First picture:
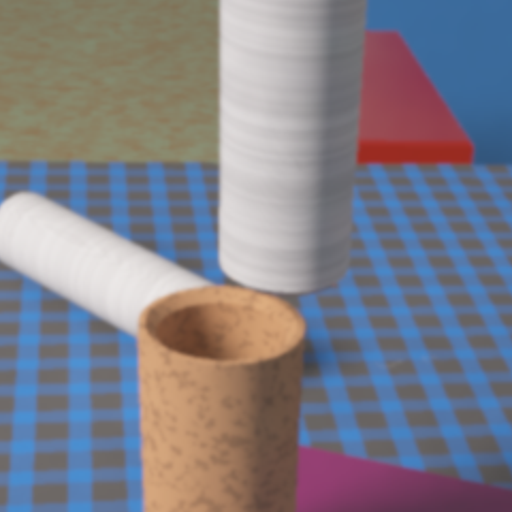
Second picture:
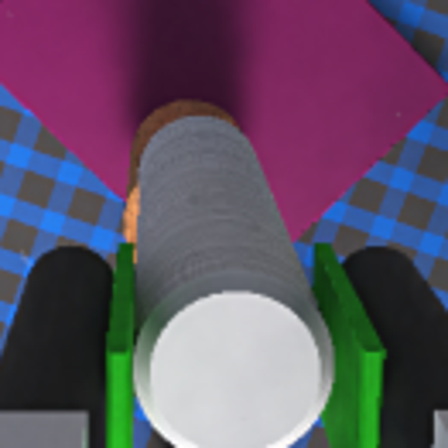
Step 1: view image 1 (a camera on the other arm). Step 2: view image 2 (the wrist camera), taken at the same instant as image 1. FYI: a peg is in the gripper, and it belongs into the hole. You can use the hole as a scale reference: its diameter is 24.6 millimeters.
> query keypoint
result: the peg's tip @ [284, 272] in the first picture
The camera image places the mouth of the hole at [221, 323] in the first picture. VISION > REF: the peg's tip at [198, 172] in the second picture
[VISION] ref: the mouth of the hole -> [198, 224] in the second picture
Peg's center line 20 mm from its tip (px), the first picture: [288, 170]
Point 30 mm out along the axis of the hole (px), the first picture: [222, 170]
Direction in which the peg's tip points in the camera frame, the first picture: [-0.09, 0.80, 0.59]
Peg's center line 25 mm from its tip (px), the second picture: [204, 202]
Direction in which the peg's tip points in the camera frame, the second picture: [-0.04, -0.17, 0.99]
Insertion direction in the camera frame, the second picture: [-0.03, -0.16, 0.99]
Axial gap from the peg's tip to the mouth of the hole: 8.2 mm
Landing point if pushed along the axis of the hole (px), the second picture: [197, 163]
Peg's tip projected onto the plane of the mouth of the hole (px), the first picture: [283, 310]
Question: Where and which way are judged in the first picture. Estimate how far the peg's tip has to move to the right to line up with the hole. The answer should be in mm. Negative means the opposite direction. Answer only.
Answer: -11.6
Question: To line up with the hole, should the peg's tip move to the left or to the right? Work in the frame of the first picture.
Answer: Left
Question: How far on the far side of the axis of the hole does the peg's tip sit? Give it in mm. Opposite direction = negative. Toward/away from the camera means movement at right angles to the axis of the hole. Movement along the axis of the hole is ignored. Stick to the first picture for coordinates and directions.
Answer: 6.0
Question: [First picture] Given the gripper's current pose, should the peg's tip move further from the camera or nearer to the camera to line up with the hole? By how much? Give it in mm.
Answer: 6.0 mm nearer
